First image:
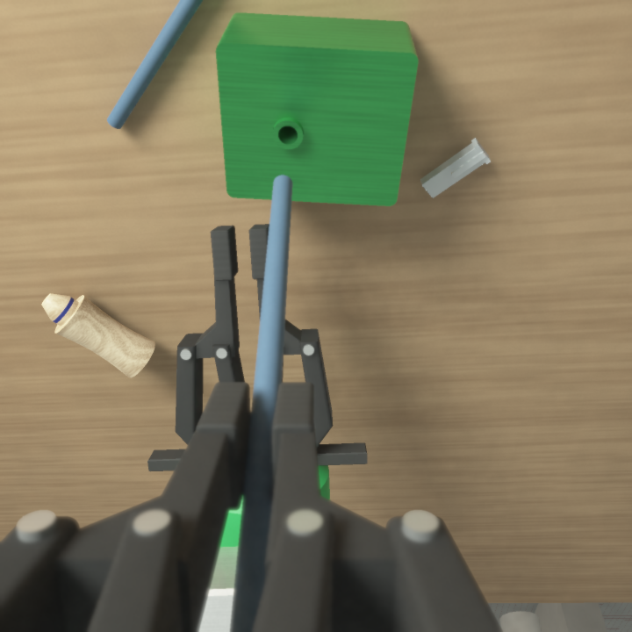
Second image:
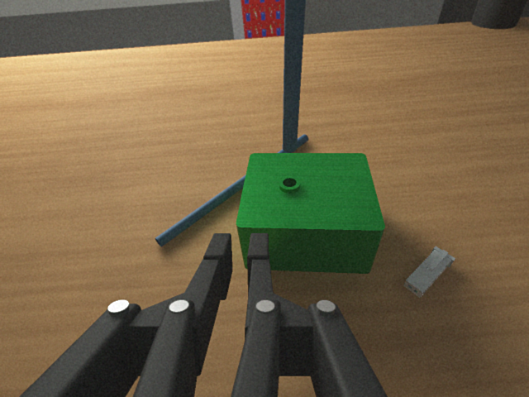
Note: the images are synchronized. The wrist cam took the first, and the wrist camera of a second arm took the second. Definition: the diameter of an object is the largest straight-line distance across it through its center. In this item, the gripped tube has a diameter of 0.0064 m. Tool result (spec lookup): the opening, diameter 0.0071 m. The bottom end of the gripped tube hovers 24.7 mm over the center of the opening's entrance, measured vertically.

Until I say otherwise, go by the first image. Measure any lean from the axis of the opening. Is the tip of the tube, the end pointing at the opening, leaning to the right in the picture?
No
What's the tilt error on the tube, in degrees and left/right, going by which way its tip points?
3° left
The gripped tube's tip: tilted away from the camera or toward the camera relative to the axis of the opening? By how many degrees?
toward, 3°
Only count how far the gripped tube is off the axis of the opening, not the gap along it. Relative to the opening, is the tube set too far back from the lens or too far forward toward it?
Too far back from the lens, 5.3 mm.
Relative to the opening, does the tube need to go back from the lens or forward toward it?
Forward toward the lens, 5.3 mm.
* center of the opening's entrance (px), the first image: (287, 135)
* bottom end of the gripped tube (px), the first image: (283, 183)
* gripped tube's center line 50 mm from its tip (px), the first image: (275, 286)
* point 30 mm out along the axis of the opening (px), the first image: (280, 177)
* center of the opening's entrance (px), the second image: (289, 182)
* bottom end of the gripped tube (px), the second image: (289, 148)
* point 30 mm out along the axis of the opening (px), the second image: (289, 131)
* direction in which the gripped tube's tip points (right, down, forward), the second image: [0.02, 0.68, 0.73]
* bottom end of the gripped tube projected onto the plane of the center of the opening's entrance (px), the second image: (289, 189)
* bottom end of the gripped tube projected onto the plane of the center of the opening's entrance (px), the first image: (288, 149)
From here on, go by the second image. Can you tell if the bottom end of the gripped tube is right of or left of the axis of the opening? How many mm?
right, 0.1 mm
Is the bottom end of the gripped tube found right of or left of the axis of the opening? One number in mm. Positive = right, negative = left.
0.1
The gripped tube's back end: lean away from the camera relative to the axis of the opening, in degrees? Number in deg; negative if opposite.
-3
